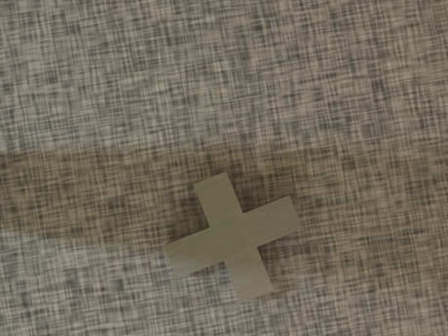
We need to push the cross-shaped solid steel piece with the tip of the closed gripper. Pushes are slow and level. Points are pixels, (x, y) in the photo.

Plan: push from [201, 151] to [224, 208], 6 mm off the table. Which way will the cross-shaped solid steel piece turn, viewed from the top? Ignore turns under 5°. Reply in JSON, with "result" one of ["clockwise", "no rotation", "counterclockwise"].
{"result": "no rotation"}
